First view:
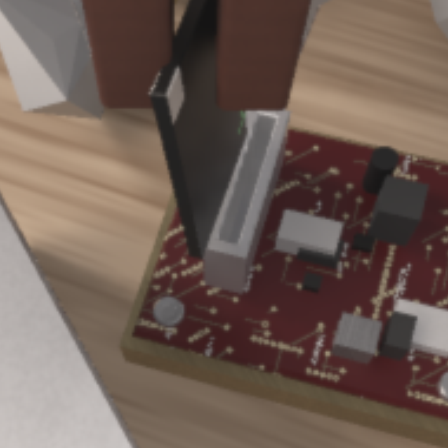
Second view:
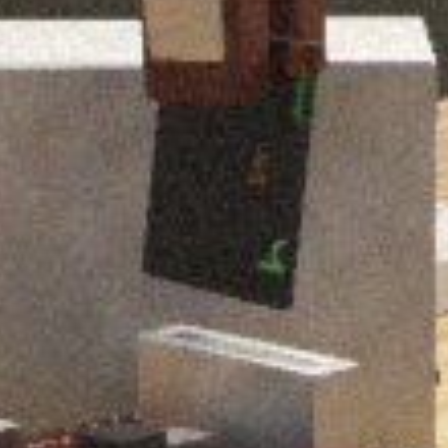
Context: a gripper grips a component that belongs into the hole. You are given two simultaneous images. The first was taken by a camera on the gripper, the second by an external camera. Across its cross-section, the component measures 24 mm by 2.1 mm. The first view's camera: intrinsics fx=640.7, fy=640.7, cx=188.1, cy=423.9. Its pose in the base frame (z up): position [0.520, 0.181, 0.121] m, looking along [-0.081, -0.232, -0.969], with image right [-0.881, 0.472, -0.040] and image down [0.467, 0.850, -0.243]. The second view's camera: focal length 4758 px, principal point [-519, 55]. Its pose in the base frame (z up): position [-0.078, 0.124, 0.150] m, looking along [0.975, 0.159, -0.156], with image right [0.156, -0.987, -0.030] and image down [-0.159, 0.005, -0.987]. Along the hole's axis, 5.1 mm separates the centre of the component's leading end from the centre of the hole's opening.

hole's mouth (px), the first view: [248, 176]
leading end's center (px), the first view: [219, 194]
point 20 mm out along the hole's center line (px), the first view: [255, 87]
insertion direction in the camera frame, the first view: [0.04, 0.24, 0.97]
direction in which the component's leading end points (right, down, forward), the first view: [0.14, 0.31, 0.94]
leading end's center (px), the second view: [215, 291]
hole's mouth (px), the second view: [246, 346]
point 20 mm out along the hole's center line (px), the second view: [245, 181]
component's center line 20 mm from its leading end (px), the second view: [232, 127]
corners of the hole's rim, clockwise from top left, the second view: [161, 332], [181, 328], [334, 361], [313, 366]
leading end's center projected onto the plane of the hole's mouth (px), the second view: [215, 332]
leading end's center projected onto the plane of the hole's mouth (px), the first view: [219, 212]
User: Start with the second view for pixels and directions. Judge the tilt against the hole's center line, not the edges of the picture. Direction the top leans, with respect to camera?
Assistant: Away from the camera.
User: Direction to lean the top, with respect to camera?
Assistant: Toward the camera.
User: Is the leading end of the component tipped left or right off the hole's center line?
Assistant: left
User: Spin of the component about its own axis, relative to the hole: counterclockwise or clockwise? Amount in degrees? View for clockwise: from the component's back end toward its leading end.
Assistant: clockwise, 1°
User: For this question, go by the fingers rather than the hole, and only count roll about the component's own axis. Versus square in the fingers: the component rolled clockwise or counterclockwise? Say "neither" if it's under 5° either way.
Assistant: clockwise
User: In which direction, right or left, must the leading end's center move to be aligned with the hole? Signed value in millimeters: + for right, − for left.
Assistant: 3.6
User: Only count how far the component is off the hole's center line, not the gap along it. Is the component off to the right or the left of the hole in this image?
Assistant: The left
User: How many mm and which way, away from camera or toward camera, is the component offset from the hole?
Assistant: 7.7 mm away from the camera.
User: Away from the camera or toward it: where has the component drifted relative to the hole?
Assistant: Away from it
